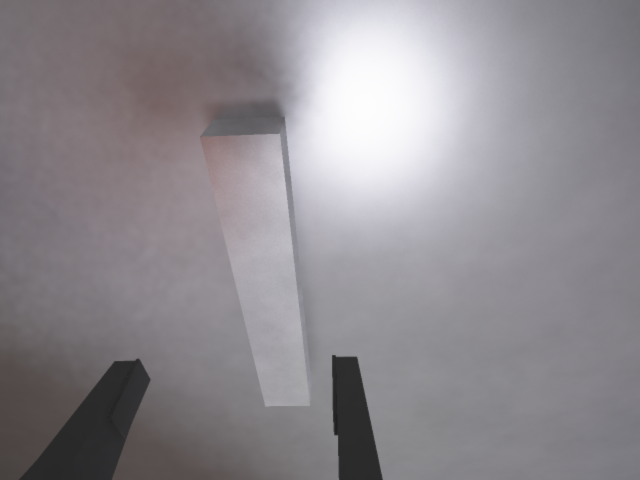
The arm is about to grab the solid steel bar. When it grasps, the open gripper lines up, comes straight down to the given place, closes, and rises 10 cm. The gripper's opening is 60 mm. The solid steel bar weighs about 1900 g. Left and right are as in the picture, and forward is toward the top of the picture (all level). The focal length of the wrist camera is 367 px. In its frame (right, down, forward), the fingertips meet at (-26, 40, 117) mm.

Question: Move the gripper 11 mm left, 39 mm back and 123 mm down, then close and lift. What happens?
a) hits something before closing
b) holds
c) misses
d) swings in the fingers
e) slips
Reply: d

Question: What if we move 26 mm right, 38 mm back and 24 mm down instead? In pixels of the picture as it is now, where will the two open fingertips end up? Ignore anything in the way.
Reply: (252, 375) and (391, 372)

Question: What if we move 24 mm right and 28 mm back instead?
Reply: (233, 415) and (398, 413)

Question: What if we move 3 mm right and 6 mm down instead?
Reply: (161, 354) and (341, 350)

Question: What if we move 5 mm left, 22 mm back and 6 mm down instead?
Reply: (154, 388) and (316, 386)

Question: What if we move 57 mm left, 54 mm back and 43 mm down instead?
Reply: (97, 357) and (215, 354)

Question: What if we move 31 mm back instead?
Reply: (169, 419) and (330, 417)

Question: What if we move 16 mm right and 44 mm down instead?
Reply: (225, 278) and (370, 274)
